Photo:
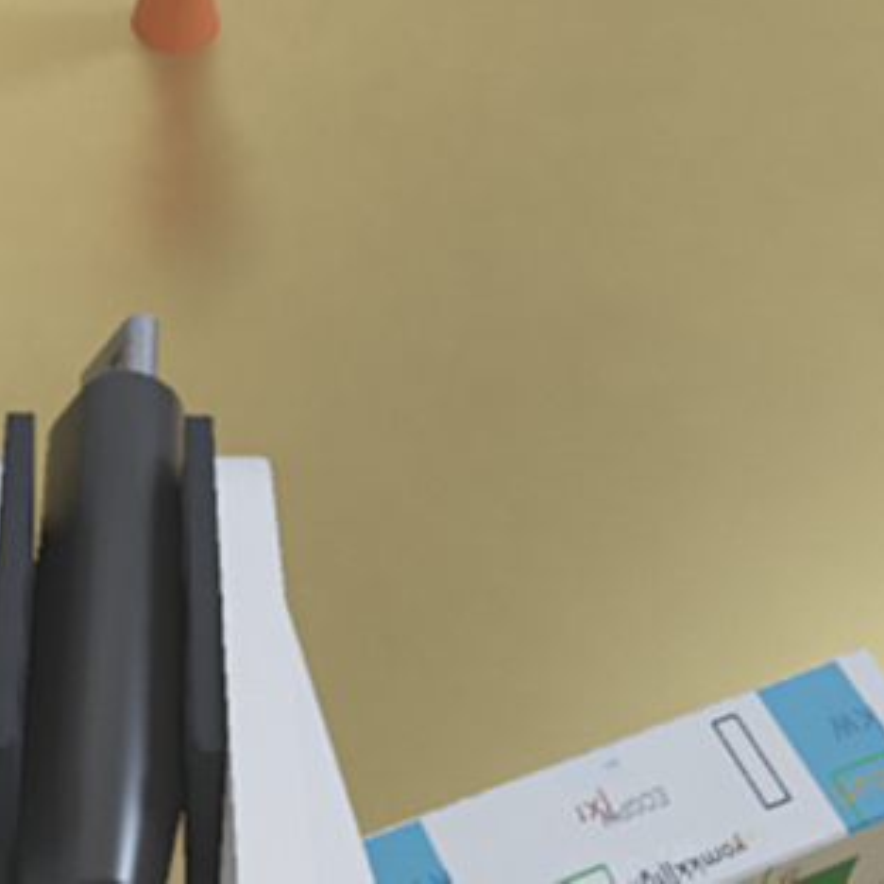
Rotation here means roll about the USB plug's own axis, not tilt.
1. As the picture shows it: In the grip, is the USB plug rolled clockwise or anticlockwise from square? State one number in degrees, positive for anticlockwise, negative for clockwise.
-31
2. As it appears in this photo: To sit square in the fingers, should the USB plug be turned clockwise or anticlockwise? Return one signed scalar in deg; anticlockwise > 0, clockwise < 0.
31
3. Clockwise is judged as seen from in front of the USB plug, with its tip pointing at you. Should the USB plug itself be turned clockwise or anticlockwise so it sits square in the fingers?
Clockwise
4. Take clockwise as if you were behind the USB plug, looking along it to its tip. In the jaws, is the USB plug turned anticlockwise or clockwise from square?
Clockwise
